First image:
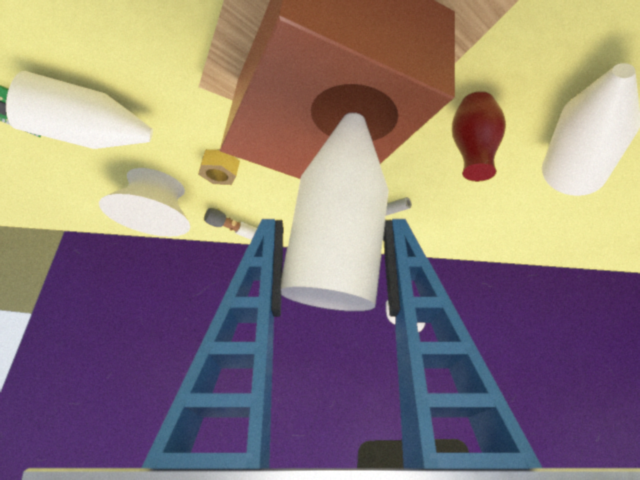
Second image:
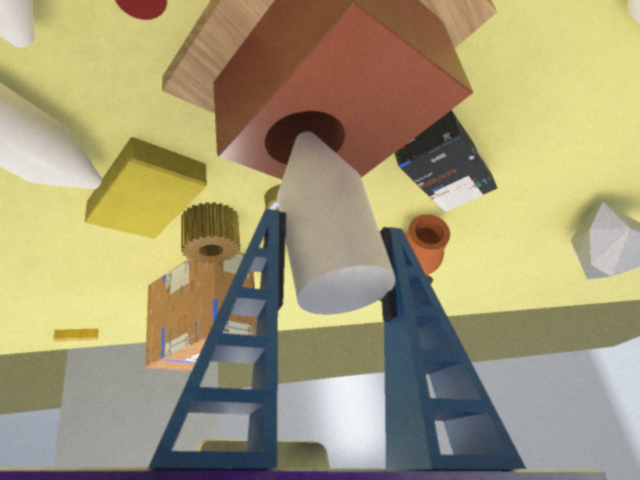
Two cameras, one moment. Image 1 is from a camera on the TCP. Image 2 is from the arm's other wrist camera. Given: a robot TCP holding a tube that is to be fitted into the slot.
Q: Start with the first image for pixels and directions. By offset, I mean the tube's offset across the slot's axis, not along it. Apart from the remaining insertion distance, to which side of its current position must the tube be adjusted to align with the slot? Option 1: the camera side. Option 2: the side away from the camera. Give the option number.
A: 1

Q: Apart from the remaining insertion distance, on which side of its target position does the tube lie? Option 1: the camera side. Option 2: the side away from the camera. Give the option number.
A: 2

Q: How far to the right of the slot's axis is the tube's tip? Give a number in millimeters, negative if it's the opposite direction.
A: 0.2

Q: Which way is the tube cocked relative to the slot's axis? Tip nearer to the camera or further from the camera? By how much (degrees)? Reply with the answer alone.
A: nearer, 5.7 degrees

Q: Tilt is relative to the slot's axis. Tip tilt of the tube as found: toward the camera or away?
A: As found, the tip is tilted 5.7° toward the camera.
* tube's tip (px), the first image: (354, 119)
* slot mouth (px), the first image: (354, 115)
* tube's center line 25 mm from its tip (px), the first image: (343, 192)
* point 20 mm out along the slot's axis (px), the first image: (347, 170)
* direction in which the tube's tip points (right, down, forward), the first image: [0.16, -0.94, 0.31]
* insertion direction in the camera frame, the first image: [0.13, -0.90, 0.41]
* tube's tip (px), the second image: (305, 139)
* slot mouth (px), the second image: (305, 140)
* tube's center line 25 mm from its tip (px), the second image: (321, 198)
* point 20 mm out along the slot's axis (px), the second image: (313, 190)
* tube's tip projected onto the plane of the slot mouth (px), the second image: (305, 138)
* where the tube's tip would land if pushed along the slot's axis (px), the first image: (354, 118)
